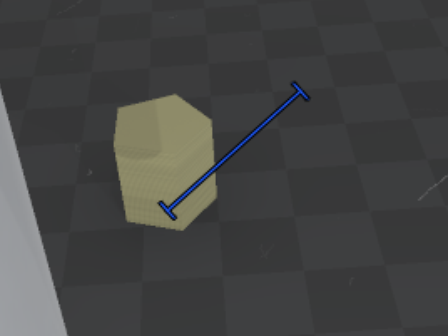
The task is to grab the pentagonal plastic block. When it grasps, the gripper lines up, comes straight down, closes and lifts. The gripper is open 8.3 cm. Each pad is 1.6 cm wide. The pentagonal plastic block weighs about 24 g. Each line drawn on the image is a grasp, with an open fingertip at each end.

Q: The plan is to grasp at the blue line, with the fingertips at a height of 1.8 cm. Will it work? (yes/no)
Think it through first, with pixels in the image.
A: Open fingertips: (167, 210) and (300, 91)
Way in: clear.
The fingers overlap it by 1.6 cm from their tips.
They only catch its edge, so the first finger pushes it aside.
Answer: no
